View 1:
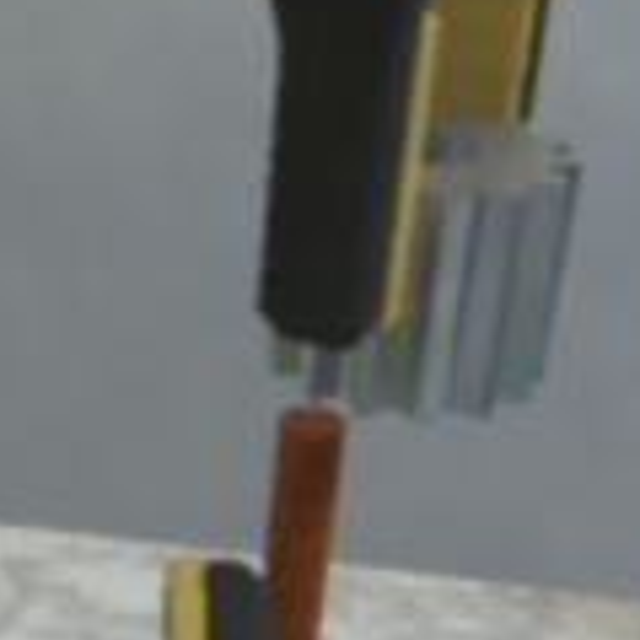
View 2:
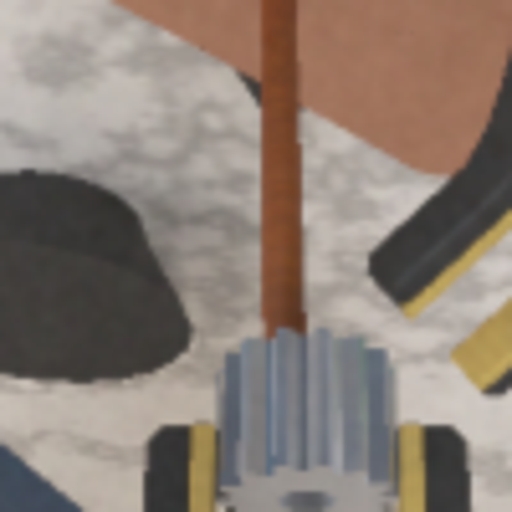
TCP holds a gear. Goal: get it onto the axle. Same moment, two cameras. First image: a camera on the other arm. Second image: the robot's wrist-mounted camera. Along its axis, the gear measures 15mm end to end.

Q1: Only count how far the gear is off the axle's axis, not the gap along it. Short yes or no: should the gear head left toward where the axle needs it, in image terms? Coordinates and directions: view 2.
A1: Yes

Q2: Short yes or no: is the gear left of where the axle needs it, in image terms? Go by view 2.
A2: No

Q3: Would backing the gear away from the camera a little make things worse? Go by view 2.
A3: No

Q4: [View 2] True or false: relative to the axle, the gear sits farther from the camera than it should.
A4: False

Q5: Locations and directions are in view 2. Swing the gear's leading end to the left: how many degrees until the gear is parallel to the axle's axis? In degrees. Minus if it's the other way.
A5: 2

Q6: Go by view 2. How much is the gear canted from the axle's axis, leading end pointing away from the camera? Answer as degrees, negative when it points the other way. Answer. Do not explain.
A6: -1
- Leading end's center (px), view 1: (401,361)
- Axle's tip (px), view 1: (312,421)
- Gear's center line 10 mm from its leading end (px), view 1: (420,226)
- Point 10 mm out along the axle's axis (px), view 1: (326,300)
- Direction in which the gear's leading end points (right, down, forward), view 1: [-0.01, 0.83, 0.56]
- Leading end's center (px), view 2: (307,370)
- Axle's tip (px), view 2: (284,339)
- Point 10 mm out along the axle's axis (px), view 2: (286,415)
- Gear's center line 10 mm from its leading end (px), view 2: (307,454)
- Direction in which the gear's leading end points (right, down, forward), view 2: [0.00, -0.92, 0.40]
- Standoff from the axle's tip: 8.0 mm
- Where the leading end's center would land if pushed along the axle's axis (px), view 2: (305,308)
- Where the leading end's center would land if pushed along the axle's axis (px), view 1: (387,458)
